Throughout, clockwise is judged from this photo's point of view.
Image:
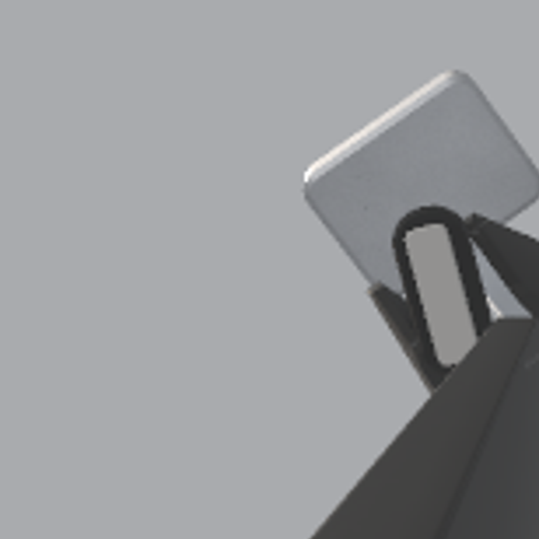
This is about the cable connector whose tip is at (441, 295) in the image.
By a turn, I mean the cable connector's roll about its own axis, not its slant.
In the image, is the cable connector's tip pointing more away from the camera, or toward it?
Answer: toward
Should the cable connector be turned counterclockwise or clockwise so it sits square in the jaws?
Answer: counterclockwise
